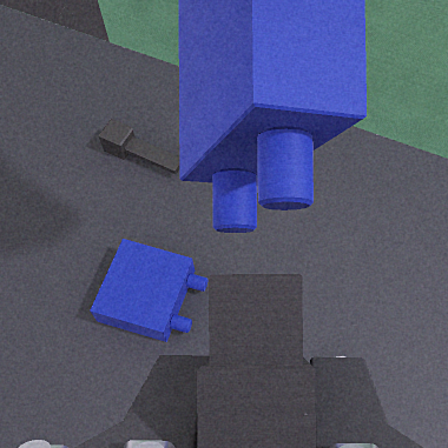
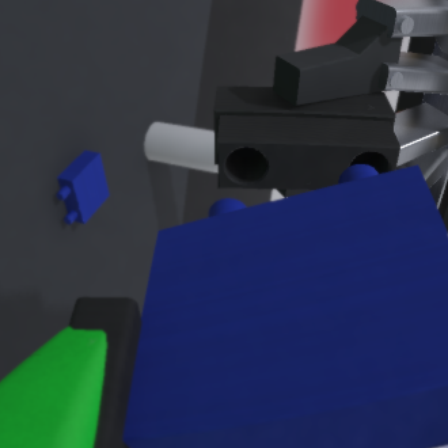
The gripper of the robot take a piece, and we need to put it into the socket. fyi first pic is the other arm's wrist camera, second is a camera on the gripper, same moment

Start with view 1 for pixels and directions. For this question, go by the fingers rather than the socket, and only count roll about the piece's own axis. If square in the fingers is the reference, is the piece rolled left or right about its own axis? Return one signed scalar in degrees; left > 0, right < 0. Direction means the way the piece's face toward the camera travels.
-18
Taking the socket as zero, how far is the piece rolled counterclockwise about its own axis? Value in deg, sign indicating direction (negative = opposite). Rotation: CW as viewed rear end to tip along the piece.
19
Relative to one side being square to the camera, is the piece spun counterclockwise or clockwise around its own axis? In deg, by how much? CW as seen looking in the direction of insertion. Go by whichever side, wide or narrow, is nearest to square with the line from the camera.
counterclockwise, 18 degrees
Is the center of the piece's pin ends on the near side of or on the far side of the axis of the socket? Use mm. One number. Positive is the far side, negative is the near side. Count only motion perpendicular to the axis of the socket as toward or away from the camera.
4
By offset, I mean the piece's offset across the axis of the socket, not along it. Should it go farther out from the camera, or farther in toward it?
Farther in toward the camera, 4 mm.
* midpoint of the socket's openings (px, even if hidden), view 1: (257, 282)
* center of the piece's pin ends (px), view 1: (257, 219)
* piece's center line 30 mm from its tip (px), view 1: (255, 52)
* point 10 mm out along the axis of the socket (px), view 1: (257, 223)
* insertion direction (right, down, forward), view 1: [0.01, 1.00, -0.04]
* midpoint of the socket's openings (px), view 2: (308, 167)
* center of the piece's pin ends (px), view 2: (292, 196)
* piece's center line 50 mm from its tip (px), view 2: (312, 405)
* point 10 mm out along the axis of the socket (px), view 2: (312, 193)
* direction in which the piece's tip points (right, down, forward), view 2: [0.00, -0.66, 0.75]
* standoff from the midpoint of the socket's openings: 11 mm
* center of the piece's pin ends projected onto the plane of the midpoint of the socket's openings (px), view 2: (289, 167)
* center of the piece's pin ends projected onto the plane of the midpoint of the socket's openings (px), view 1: (258, 283)
